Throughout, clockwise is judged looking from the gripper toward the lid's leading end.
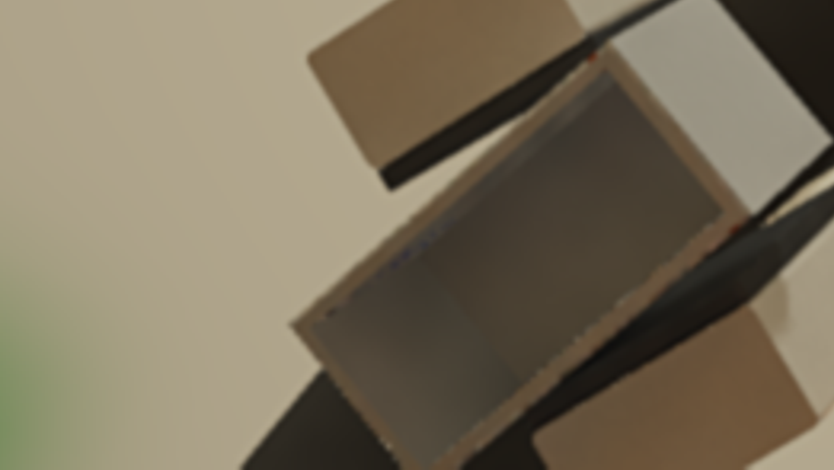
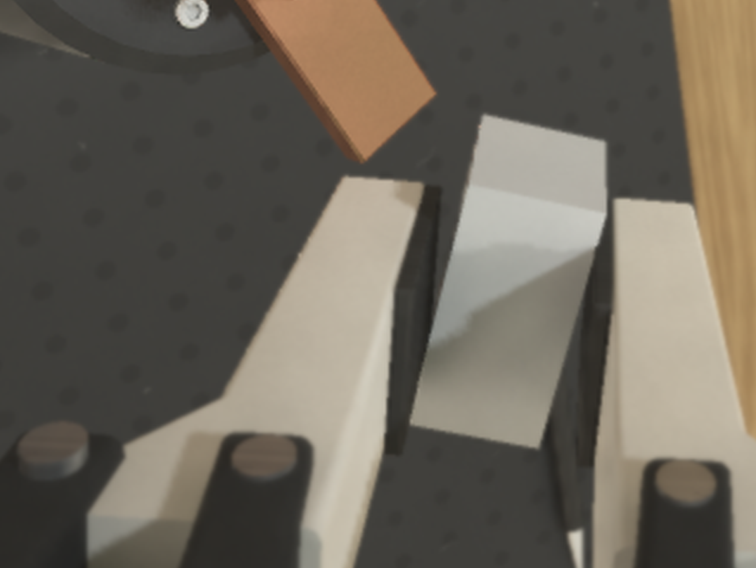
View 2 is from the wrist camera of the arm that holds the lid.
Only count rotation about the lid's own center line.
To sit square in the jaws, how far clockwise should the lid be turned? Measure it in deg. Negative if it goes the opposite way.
-9
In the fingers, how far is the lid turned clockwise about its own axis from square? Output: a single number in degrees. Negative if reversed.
9
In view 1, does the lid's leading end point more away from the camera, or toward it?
toward
